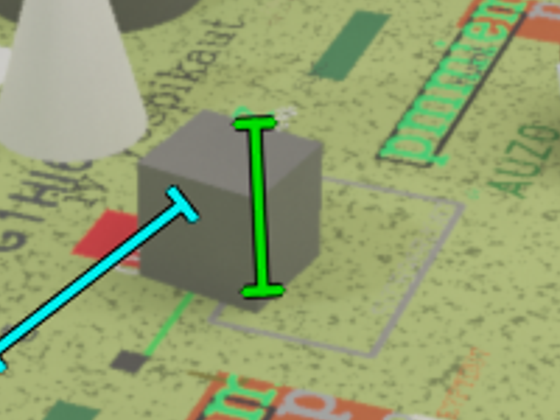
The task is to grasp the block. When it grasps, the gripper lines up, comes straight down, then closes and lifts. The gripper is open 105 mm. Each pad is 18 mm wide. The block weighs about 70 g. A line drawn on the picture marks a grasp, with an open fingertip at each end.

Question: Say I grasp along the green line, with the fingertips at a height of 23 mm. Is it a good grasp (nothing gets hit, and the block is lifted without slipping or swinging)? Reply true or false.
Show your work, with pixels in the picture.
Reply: Open fingertips: (262, 291) and (254, 123)
Way in: clear.
The fingers overlap it by 19 mm from their tips.
Width at the pads: 51 mm
Once gripped, the pads press on it about 10° from head-on.
Weight: about 70 g
Center of mass: (230, 209), 10 mm horizontally from the middle of where it's gripped
The pads can hold that.
Answer: true
